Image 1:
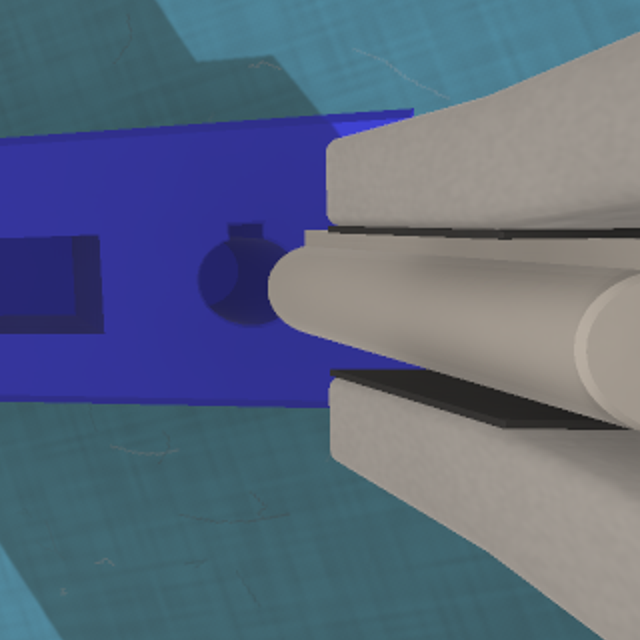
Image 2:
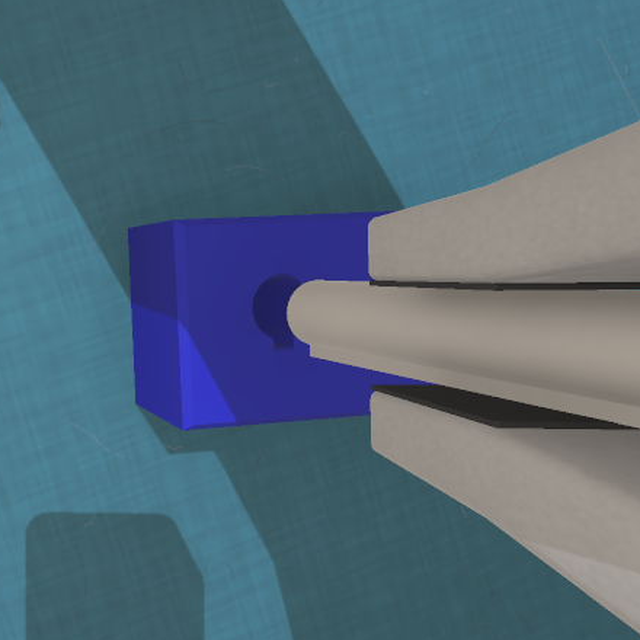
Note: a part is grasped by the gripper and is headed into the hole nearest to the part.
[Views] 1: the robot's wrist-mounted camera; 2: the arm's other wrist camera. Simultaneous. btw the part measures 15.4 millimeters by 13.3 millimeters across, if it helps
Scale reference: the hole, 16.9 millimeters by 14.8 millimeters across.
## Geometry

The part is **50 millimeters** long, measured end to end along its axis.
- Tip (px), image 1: [318, 289]
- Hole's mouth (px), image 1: [250, 281]
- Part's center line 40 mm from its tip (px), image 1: [571, 334]
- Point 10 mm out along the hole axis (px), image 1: [281, 287]
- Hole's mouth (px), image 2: [283, 307]
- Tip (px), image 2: [315, 312]
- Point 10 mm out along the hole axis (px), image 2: [320, 310]
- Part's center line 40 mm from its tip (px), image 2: [588, 342]
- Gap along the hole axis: 12.6 mm
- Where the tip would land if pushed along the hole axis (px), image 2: [269, 307]
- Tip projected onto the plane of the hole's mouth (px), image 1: [275, 281]

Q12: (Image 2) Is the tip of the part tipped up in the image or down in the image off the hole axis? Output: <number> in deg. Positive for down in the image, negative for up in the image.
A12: 0

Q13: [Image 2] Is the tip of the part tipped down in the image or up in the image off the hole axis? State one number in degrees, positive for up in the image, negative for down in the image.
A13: 0

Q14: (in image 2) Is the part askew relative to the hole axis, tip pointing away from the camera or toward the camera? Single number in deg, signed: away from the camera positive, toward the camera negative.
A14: 0

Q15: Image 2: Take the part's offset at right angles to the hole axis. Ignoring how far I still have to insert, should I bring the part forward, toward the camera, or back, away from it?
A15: I should bring it back.

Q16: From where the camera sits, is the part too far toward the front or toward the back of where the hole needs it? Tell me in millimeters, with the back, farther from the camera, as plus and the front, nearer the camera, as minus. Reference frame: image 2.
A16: -3.5 mm

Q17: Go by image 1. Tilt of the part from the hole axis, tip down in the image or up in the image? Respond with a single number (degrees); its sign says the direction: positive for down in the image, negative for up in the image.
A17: 0

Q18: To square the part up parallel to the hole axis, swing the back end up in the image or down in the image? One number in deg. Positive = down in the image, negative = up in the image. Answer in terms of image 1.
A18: 0
